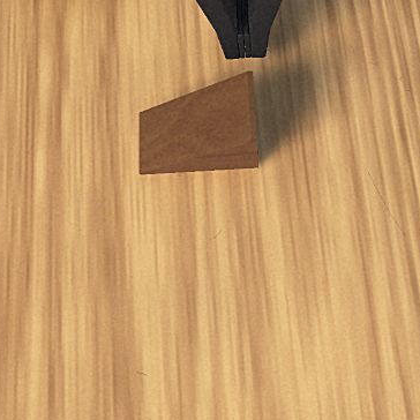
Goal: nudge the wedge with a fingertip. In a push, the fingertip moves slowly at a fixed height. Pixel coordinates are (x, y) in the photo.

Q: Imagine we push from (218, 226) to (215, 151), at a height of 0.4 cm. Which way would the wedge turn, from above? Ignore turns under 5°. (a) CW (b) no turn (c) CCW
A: b
